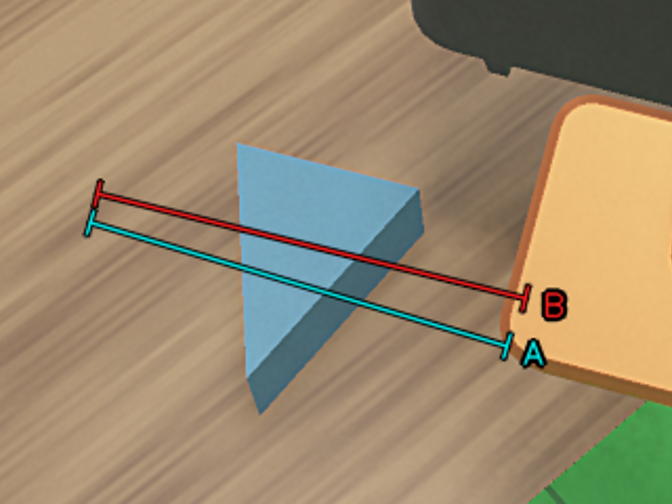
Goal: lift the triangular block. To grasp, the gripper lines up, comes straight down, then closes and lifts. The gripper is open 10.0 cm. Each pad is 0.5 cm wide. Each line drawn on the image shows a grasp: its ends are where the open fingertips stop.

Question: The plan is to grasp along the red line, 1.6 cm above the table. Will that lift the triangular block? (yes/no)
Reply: yes
